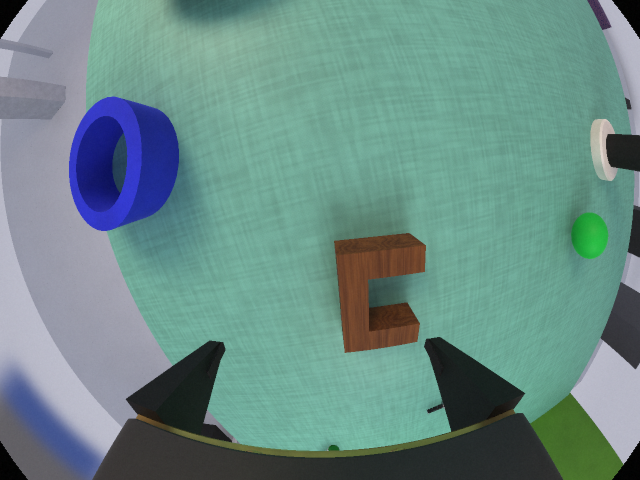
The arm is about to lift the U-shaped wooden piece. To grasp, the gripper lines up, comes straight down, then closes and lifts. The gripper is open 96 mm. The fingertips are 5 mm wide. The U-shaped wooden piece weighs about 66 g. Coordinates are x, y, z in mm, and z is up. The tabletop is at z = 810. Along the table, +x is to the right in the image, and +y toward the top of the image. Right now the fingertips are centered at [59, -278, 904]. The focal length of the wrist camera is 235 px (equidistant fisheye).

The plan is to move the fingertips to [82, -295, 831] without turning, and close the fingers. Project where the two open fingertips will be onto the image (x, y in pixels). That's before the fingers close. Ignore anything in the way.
[290, 301] and [412, 296]

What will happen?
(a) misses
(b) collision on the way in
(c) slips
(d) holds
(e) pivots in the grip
d

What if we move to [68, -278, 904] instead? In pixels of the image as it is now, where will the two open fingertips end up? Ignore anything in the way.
[240, 347] and [439, 340]

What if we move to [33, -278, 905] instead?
[180, 338] and [373, 347]

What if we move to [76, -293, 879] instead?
[270, 340] and [429, 332]

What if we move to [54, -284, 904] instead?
[217, 354] and [411, 353]

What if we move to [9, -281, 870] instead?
[176, 305] and [319, 312]

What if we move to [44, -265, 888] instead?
[204, 303] and [391, 304]

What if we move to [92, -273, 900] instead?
[291, 337] and [476, 321]
